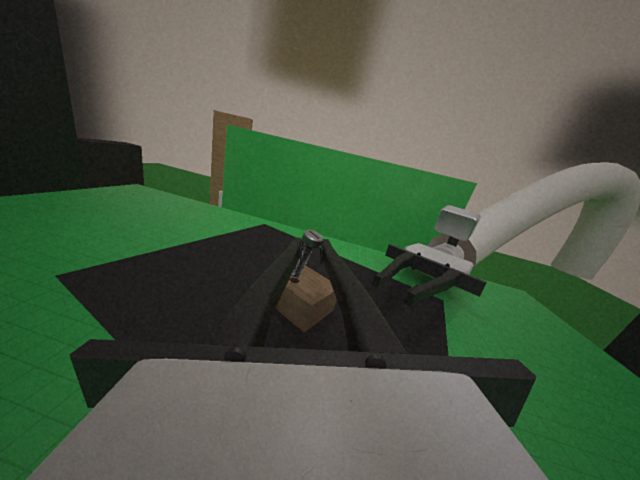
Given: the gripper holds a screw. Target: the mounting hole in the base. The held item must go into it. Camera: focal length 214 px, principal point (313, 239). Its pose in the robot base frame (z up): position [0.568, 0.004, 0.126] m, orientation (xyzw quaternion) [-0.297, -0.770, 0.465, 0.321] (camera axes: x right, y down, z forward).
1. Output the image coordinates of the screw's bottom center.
(295, 275)
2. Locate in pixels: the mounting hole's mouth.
(294, 280)
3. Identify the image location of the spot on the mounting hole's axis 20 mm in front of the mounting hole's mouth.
(299, 259)
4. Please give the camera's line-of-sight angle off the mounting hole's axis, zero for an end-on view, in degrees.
57 degrees
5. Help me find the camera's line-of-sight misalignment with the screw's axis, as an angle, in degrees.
54 degrees
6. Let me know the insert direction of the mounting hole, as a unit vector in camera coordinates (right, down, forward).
[-0.22, 0.91, 0.36]
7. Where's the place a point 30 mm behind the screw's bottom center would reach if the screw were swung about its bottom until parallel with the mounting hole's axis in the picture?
(302, 241)
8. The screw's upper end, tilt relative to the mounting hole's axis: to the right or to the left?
Right
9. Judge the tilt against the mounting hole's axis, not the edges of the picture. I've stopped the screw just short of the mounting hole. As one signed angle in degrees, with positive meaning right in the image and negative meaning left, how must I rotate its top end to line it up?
-10°
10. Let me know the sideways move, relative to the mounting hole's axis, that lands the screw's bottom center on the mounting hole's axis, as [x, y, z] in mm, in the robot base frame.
[-2.7, -1.8, 0.0]
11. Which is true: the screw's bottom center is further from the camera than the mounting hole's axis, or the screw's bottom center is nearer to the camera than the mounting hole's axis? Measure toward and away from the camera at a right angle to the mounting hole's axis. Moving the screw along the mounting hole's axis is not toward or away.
Nearer
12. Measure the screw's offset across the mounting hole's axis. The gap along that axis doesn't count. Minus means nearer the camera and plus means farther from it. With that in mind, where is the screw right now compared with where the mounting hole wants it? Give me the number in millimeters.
-3.3 mm
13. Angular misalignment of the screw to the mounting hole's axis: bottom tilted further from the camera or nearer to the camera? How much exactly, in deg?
Further, 5 degrees
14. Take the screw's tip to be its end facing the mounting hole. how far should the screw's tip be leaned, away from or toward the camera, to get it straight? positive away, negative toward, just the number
-5°
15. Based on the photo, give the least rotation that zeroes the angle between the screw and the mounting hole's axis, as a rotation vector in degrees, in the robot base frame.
[11, 2, 0]
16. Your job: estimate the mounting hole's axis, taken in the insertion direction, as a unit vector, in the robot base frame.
[0.00, 0.00, -1.00]
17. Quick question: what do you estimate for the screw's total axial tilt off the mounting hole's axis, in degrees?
11 degrees
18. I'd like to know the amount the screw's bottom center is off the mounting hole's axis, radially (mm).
3.3 mm
